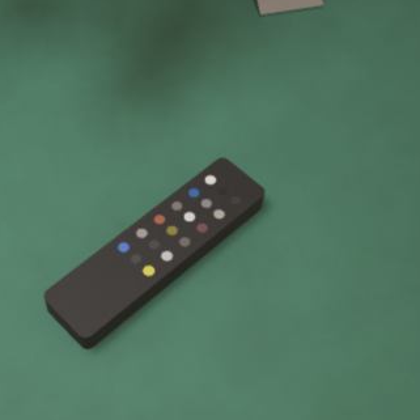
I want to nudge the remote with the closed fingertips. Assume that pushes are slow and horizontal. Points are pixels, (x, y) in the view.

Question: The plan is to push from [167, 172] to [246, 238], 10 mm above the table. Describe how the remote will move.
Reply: It slides, and turns clockwise by about 35° (seen from above).
